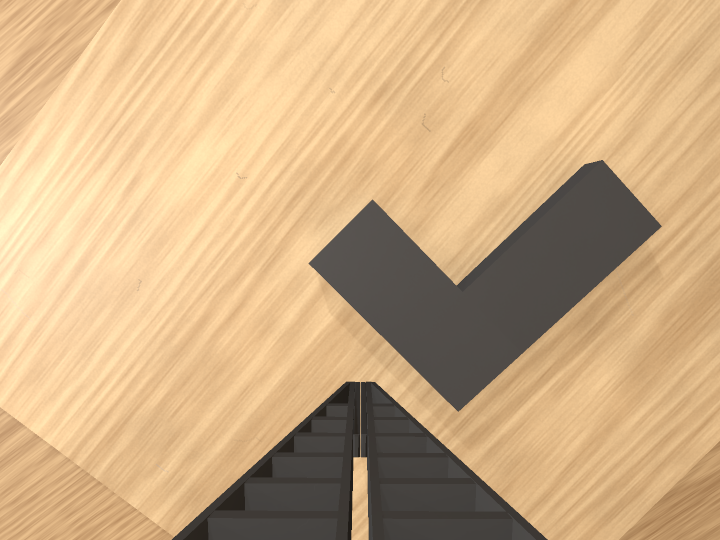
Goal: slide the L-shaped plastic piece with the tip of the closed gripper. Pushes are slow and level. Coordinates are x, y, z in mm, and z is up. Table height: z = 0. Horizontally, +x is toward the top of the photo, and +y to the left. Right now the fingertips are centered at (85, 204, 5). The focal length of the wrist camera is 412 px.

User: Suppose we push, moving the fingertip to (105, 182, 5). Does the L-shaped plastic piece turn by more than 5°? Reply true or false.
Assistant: false

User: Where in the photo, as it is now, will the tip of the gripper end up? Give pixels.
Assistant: (423, 332)
